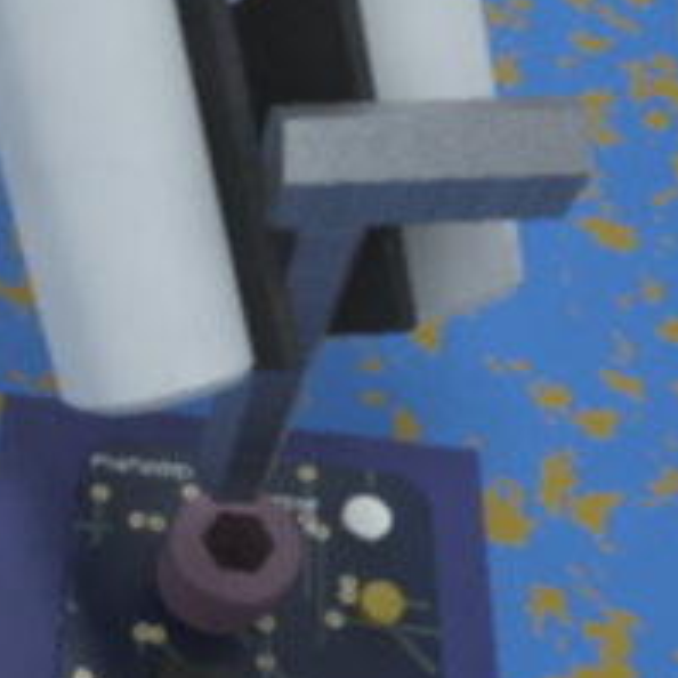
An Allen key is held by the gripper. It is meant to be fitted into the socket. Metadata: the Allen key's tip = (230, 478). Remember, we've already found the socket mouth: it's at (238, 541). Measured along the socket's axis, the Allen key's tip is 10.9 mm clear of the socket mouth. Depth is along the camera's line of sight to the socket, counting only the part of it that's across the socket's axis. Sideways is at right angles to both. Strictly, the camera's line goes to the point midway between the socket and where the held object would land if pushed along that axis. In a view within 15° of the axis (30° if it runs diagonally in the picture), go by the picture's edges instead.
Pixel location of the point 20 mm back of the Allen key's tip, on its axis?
(265, 371)
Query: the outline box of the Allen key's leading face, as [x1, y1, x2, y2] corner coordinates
[199, 453, 262, 503]
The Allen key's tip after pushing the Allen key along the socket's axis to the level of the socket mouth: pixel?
(208, 521)
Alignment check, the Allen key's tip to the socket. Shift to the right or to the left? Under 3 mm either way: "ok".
Right
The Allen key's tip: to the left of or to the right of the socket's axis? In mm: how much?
Left, 4.1 mm
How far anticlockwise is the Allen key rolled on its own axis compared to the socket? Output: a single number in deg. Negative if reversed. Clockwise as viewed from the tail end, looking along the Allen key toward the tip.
7
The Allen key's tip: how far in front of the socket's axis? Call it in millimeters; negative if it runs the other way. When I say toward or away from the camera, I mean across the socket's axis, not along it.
-0.6
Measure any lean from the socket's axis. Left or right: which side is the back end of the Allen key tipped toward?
Left
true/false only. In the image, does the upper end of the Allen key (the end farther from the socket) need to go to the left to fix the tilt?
false
